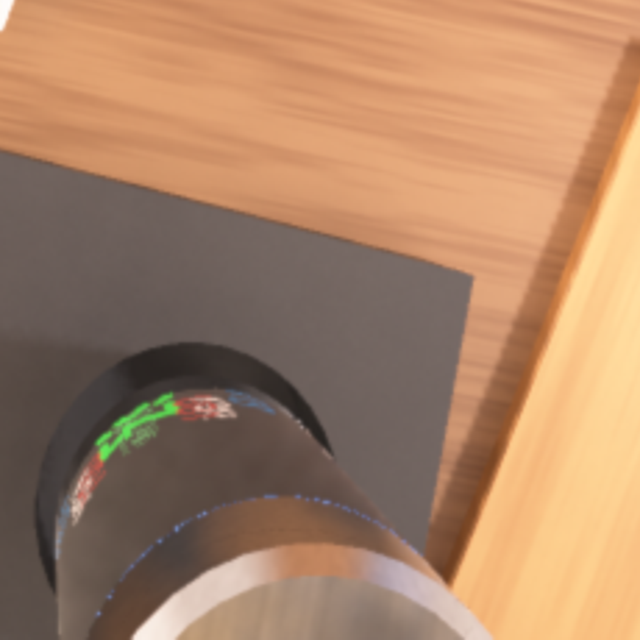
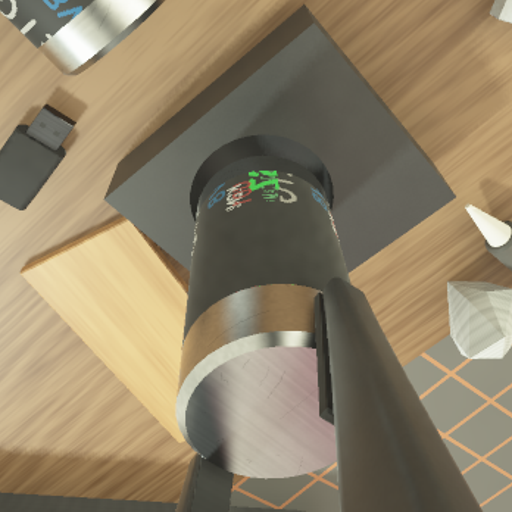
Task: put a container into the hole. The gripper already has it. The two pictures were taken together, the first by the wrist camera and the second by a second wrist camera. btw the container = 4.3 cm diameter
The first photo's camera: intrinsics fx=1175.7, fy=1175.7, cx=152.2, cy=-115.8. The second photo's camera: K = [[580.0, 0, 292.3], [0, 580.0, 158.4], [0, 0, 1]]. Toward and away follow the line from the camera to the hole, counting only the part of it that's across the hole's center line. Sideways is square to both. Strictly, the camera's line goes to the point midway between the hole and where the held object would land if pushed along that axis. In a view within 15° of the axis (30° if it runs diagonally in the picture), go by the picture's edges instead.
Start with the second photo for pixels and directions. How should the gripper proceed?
It's lined up and straight, so slide it straight in.
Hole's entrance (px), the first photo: (189, 505)
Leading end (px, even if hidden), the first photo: (195, 521)
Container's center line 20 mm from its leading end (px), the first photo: (215, 569)
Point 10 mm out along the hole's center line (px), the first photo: (198, 526)
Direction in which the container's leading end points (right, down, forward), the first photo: [-0.10, 0.21, 0.97]
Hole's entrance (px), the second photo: (262, 200)
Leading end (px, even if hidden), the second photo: (263, 211)
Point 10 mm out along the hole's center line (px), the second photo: (263, 215)
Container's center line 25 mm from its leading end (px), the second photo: (266, 256)
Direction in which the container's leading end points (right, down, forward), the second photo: [-0.09, -0.45, 0.89]
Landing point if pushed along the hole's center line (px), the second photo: (262, 199)
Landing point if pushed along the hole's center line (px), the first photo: (189, 507)
